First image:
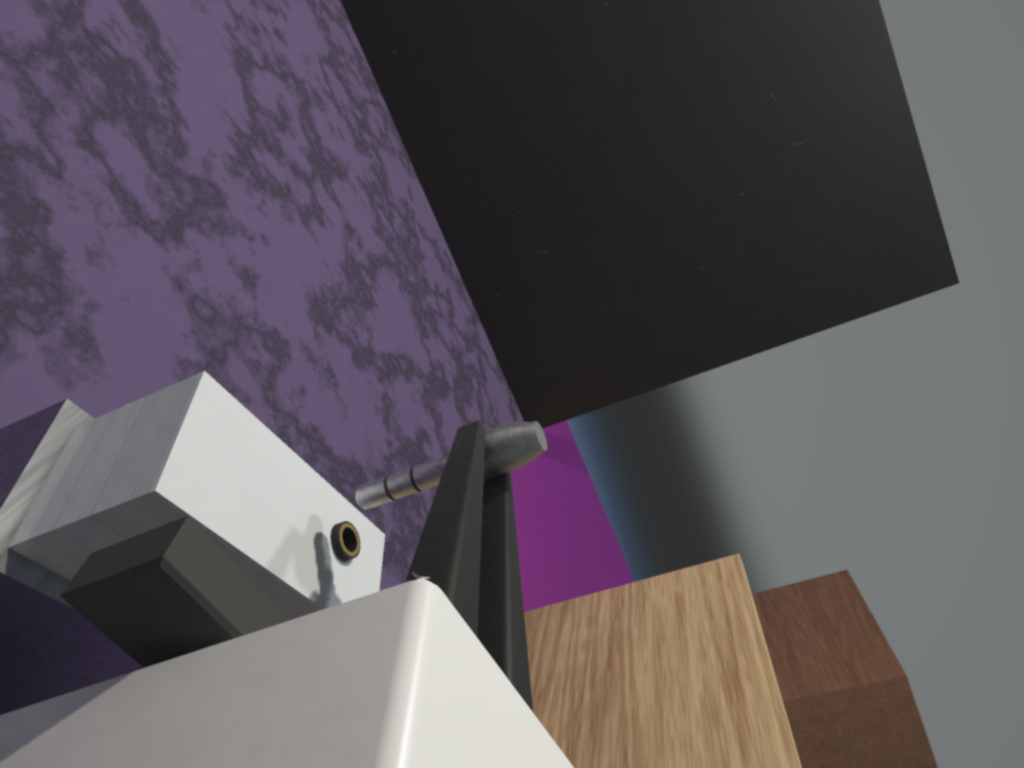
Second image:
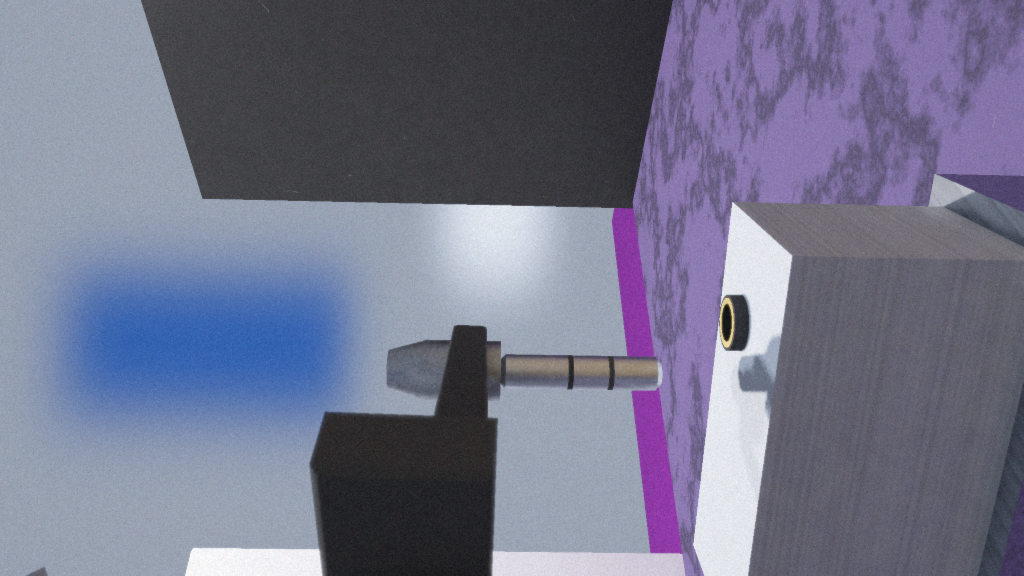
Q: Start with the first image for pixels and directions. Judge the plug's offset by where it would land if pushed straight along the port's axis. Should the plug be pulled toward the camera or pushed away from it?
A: pushed
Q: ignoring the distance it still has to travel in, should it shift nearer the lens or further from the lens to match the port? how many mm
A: further from the lens, 7 mm
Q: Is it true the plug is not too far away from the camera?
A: Yes
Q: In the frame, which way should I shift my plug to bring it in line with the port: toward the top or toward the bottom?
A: bottom
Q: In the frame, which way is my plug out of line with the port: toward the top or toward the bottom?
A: top
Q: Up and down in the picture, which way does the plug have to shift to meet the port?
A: Down
